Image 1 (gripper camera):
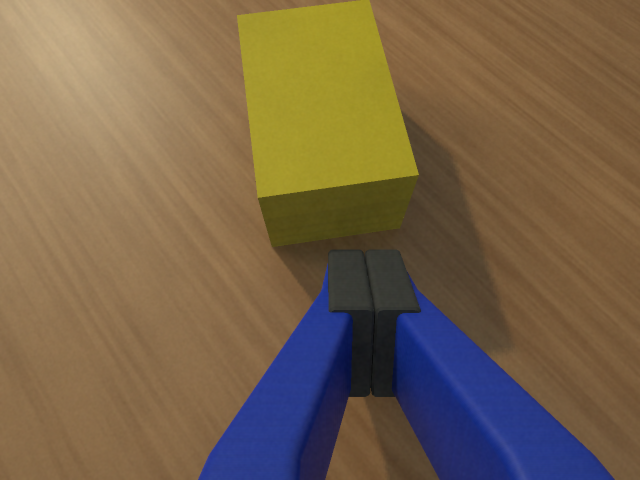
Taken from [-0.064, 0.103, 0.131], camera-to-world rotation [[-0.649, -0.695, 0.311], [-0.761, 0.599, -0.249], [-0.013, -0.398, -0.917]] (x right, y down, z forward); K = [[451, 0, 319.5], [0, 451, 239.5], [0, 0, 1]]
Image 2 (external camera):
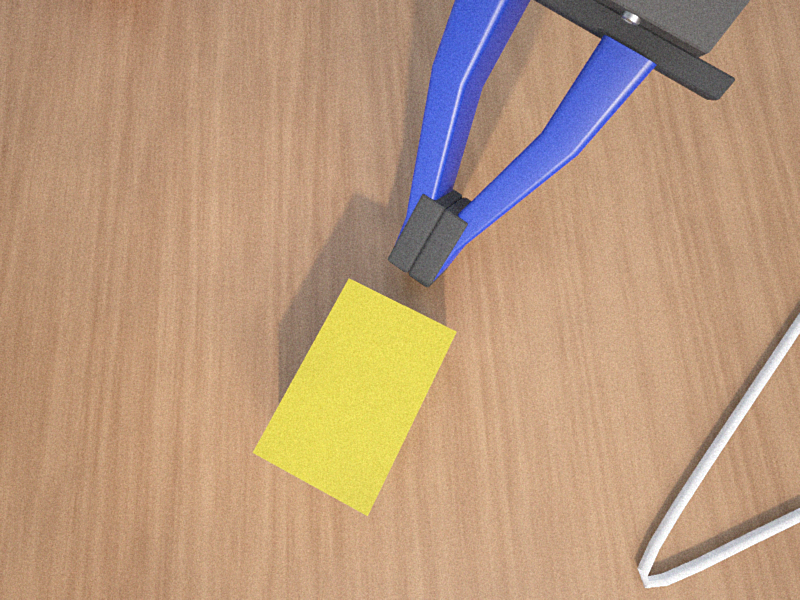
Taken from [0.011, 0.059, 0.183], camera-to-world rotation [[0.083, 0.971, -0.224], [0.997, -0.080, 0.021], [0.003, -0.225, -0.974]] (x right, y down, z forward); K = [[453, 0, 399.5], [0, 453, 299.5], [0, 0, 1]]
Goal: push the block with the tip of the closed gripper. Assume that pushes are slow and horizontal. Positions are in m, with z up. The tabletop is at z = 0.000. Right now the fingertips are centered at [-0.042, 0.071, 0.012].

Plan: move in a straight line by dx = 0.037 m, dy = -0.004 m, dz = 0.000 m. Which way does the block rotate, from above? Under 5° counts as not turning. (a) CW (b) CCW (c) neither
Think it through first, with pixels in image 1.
The push goes from [362, 288] to [289, 192].
In image 1, it goes mostly up.
The center of mass is at [320, 124]. Projected to the push's height, it's at [320, 131].
The push's line passes left of the center of mass.
Pushing up, left of the center of mass, turns it clockwise.
Answer: a

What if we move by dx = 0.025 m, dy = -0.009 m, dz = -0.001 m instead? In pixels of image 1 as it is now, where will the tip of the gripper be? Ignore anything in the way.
[328, 209]
